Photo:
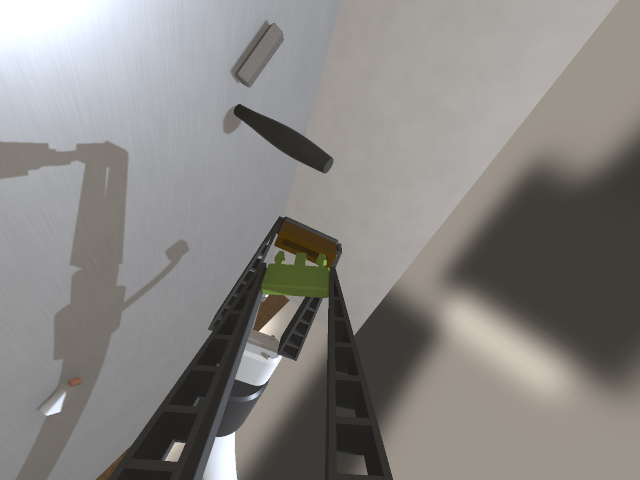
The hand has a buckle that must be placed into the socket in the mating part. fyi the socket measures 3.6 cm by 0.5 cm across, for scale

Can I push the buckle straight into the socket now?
No. Turn the buckle 23° clockwise, as seen from its back end. Shift the buckle 2 mm to the right. Then guide it straight in.
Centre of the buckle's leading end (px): [301, 254]
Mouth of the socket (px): [305, 250]
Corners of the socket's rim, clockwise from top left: [283, 238], [329, 258], [326, 263], [281, 243]
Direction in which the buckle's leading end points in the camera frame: [0.04, -0.47, 0.88]
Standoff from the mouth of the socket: 6 mm
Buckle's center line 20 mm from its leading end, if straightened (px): [298, 271]
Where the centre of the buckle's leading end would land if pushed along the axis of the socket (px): [302, 250]
